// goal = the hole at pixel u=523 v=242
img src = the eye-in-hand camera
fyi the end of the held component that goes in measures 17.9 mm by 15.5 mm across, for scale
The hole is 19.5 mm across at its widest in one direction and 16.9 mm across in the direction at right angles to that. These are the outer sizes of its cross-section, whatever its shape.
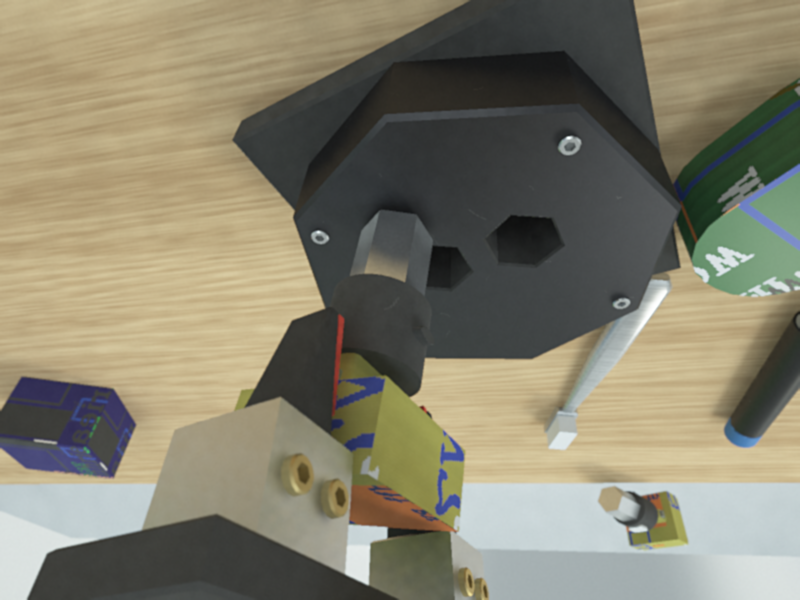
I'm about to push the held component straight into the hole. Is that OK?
No. Tilt the held component's back end 5° to the right and 4° nearer to the camera, pivoting on its tip. Move the held component 31.4 mm to the right and 5.8 mm further from the camera. Then push it straight in.
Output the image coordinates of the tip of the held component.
(397, 232)
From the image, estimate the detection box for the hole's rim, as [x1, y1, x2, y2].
[486, 216, 561, 266]
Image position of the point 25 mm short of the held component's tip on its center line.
(380, 316)
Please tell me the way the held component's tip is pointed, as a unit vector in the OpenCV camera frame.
[0.15, -0.81, 0.56]
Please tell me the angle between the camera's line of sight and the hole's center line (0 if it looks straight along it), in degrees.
45
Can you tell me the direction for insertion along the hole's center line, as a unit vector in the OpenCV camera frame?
[0.07, -0.78, 0.62]
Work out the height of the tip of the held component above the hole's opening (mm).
1.7
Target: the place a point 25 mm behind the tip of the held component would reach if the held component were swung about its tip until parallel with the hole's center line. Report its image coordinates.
(388, 312)
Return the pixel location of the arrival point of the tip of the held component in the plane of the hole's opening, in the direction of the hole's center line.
(398, 228)
